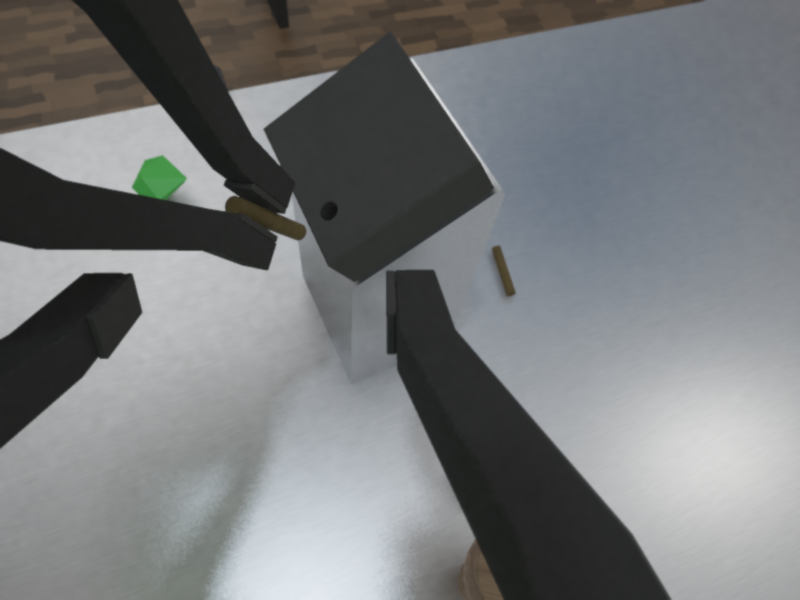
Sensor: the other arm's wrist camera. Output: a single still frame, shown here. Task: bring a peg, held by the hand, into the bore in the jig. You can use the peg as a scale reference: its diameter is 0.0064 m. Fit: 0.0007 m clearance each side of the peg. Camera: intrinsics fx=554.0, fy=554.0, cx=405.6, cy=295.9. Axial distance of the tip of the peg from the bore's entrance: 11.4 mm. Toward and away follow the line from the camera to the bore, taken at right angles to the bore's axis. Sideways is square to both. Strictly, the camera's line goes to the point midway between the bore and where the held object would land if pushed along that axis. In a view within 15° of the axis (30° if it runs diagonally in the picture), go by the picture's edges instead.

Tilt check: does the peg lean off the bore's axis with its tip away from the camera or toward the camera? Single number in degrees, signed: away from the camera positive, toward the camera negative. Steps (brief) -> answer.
If it were straight, the peg would be seen about 39° from end-on
It's seen about 35° from end-on
Its back end leans 39 - 35 = 4° toward the camera, so its tip points away from the camera
Answer: +4
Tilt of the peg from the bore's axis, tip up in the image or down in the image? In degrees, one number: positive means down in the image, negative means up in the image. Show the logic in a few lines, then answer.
Tip at (299, 232)
30 mm back along its center line: (247, 211)
If it were straight, that would be at (248, 199)
The difference has a component of 10.2 px down in the image
At about 3.11 px/mm, that's 10.2 / 3.11 = 3.3 mm
Its back end leans asin(3.3 / 30) = 6° that way, so its tip points up in the image
Answer: -6
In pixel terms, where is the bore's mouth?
(328, 210)
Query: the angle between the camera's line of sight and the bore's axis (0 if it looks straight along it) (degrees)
38 deg
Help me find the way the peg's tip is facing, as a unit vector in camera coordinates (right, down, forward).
[0.37, 0.11, 0.92]
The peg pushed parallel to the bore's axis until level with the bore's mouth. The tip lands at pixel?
(314, 242)
